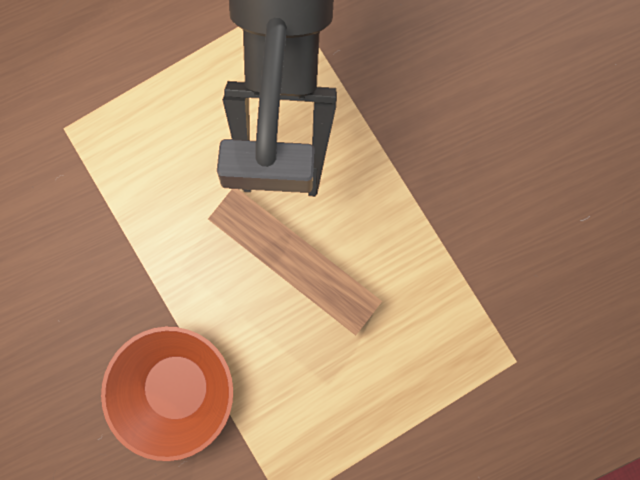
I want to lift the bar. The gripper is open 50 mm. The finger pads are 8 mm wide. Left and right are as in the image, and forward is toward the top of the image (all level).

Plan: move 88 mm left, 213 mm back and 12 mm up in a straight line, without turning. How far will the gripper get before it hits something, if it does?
All the way
